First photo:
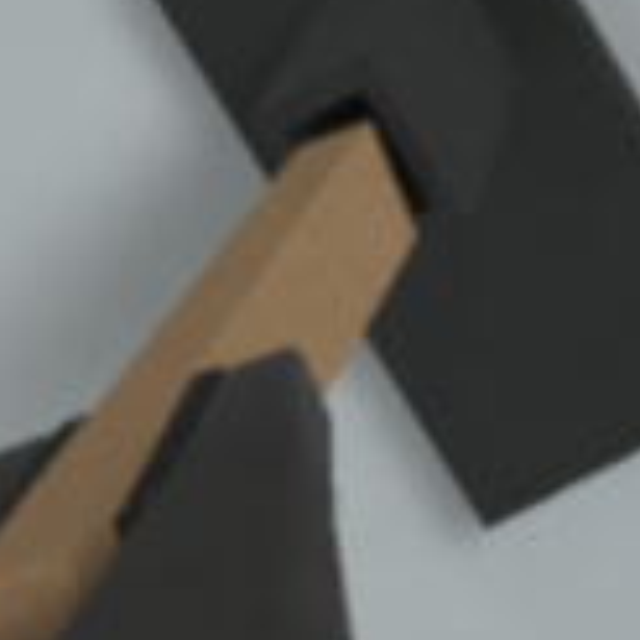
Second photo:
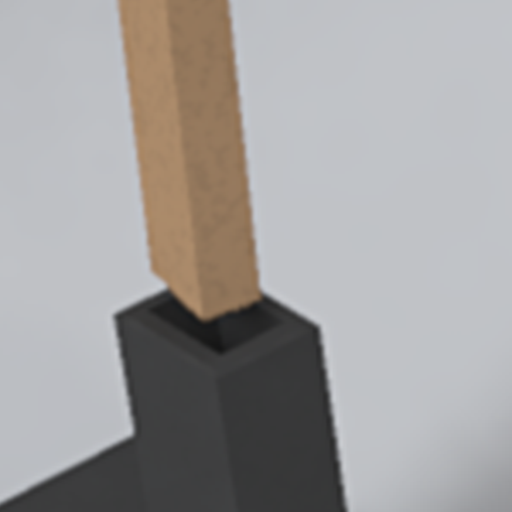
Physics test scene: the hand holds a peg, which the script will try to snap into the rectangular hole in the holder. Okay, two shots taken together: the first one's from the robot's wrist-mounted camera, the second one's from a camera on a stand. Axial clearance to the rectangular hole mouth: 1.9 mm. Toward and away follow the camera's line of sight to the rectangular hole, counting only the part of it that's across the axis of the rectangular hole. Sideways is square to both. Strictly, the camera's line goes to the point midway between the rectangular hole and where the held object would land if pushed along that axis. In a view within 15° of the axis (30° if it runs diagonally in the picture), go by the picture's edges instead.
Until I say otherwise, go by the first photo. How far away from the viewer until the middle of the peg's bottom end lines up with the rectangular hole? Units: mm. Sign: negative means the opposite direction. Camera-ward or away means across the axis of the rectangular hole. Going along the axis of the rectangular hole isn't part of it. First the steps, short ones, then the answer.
The first photo: tip at (359, 189), rectangular hole at (358, 169)
The second photo: tip at (206, 290), rectangular hole at (215, 316)
Let g be the gap along the axis, d the offset away from the first photo's camera, and s the offset to the right in the first photo
s ≈ 0.6 mm
In the first photo it looks 1.0 mm out along the axis: 0.32 g + 0.95 d = 1.0
In the second photo it looks 2.0 mm out along the axis: 0.84 g + 0.5 d + 0.22 s = 2.0
Solving: g = 2.0 mm, d = 0.4 mm
So: -0.4

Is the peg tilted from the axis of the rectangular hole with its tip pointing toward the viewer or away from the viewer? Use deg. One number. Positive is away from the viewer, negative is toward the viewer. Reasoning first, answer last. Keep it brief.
If it were straight, the peg would be seen about 19° from end-on
It's seen about 19° from end-on
Its back end leans 19 - 19 = 0°
So: 0

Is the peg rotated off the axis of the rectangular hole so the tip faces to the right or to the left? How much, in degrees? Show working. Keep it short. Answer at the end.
Tip at (359, 189)
30 mm back along its center line: (254, 347)
If it were straight, that would be at (275, 363)
The difference has a component of 26.2 px to the left
At about 19.49 px/mm, that's 26.2 / 19.49 = 1.3 mm
Its back end leans asin(1.3 / 30) = 2° that way, so its tip points to the right
So: 2 deg right

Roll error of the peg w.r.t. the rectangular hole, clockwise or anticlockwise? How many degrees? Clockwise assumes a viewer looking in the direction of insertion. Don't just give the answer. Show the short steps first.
Across its tip, its midline runs from (339, 140) to (380, 238)
Matched to the rectangular hole, that would run from (332, 143) to (387, 234)
So it's rolled about 8° clockwise
So: 8 deg clockwise

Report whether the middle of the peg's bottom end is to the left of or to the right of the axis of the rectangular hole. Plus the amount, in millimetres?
0.6 mm right
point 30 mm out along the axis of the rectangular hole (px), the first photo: (275, 338)
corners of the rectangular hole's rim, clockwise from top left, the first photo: (282, 132), (361, 88), (434, 207), (355, 249)
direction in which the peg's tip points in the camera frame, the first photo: [0.06, -0.21, 0.98]
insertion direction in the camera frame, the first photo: [0.02, -0.24, 0.97]
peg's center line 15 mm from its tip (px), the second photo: (186, 116)
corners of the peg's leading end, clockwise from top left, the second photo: (161, 277), (206, 260), (252, 302), (206, 319)
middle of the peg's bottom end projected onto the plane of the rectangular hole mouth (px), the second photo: (210, 312)
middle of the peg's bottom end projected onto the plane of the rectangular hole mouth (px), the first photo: (364, 180)

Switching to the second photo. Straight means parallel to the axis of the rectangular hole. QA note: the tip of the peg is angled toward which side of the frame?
Left
